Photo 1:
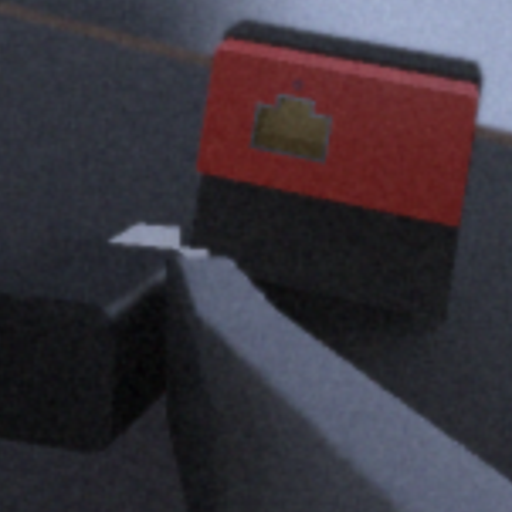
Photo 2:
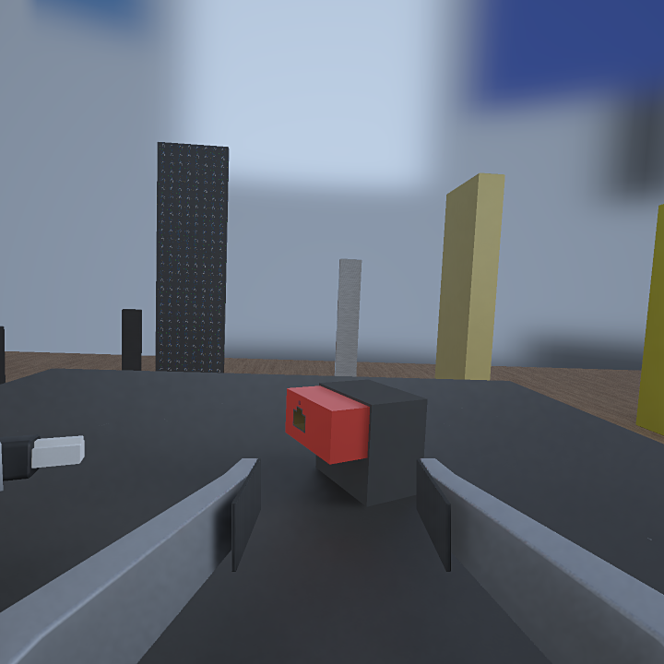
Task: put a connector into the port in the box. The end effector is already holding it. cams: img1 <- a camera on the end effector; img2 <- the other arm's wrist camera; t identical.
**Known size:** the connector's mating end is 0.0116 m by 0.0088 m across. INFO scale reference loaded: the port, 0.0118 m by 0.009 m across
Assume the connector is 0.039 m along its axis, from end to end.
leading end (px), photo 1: x=159, y=273
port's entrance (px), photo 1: x=290, y=132
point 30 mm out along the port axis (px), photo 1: x=272, y=162
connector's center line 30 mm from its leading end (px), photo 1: x=64, y=342
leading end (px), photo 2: x=82, y=451
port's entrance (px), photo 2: x=299, y=420
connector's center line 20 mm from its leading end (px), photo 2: x=18, y=456
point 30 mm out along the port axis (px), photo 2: x=235, y=428
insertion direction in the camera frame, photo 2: [0.87, 0.00, 0.50]
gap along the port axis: 87 mm
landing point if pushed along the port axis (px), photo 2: x=293, y=425
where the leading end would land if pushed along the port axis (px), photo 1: x=249, y=149
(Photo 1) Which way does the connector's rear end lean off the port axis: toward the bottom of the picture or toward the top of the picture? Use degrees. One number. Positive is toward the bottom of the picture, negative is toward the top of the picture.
-1
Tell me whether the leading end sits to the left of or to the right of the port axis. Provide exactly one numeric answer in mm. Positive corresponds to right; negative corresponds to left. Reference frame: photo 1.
-7
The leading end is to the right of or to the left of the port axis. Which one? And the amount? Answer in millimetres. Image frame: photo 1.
left, 7 mm
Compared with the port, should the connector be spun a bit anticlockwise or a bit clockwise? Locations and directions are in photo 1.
clockwise
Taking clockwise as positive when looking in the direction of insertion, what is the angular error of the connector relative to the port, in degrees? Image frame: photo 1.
-9°
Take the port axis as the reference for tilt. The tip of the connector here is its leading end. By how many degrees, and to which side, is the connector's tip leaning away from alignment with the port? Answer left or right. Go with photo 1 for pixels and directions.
7 degrees, right
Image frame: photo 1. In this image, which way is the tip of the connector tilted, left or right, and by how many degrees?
Right, 7 degrees
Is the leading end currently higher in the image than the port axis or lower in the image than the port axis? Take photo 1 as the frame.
lower
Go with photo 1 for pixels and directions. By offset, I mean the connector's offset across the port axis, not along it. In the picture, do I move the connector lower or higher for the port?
Move it higher in the picture.
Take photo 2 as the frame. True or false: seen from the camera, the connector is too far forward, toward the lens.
False
